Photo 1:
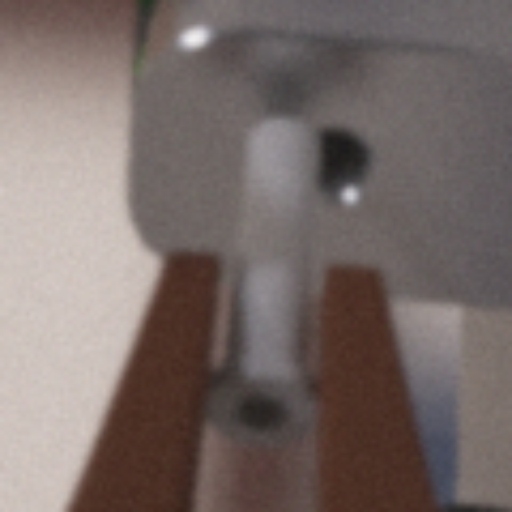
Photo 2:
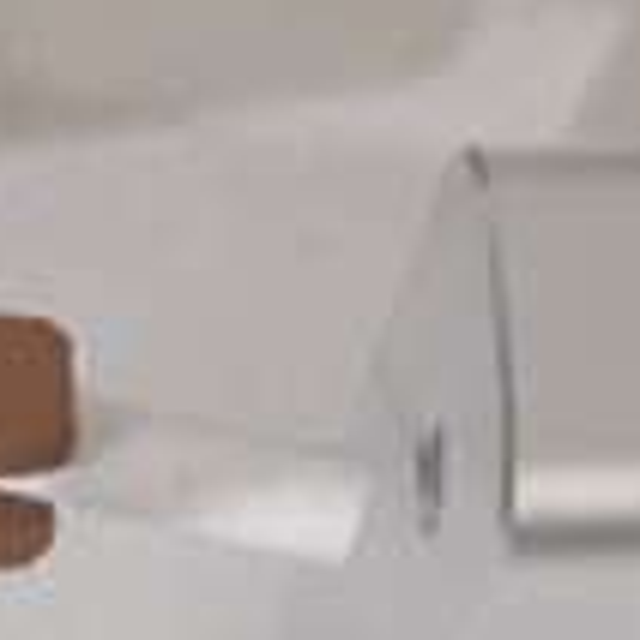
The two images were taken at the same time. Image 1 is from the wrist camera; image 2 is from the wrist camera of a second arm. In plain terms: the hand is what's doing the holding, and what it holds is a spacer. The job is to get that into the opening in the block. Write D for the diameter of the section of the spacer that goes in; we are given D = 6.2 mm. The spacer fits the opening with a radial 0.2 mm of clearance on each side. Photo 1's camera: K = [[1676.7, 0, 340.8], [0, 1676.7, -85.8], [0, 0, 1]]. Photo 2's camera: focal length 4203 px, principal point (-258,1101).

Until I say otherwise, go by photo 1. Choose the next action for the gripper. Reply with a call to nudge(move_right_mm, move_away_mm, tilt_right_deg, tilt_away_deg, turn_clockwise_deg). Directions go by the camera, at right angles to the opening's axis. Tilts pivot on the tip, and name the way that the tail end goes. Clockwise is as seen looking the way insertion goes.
nudge(4.4, 5.0, 1, -16, 0)
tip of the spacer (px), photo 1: (284,144)
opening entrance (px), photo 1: (334,166)
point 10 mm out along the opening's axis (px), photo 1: (334,225)
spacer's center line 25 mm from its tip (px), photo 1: (264,385)
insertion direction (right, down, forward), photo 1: [0.00, -0.36, 0.93]
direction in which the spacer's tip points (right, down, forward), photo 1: [0.03, -0.60, 0.80]
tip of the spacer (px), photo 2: (355,513)
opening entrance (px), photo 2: (430,469)
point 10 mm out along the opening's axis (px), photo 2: (250,472)
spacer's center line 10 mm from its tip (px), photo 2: (174,471)
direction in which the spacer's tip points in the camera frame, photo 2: [0.97, 0.24, -0.04]
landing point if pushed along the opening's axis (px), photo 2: (452,511)
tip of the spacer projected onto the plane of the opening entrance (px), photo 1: (286,115)
